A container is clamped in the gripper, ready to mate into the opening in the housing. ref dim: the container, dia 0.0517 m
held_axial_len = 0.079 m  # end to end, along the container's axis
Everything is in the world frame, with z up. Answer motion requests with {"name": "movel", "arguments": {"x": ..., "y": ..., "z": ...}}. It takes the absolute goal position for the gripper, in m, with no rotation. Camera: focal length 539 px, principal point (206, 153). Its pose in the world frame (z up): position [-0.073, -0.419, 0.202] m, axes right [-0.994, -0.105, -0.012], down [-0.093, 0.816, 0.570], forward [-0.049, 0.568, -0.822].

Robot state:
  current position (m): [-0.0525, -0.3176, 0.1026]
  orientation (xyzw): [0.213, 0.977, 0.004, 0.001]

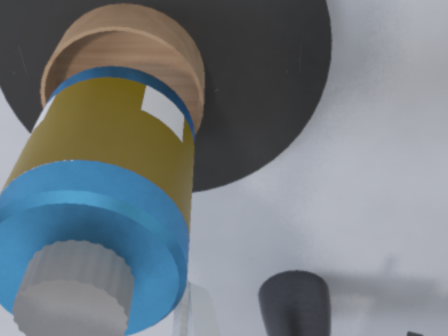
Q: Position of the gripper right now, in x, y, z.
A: [-0.0525, -0.3176, 0.1026]
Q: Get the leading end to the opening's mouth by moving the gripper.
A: {"name": "movel", "arguments": {"x": -0.0508, "y": -0.3180, "z": 0.0843}}
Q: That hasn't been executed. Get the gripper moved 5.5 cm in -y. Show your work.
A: Now at [-0.0525, -0.3176, 0.1026]
Move by [0.0000, -0.0550, 0.0000]
x: -0.0525 + 0.0000 = -0.0525
y: -0.3176 - 0.0550 = -0.3726
z: 0.1026 + 0.0000 = 0.1026
Final answer: {"name": "movel", "arguments": {"x": -0.0525, "y": -0.3726, "z": 0.1026}}
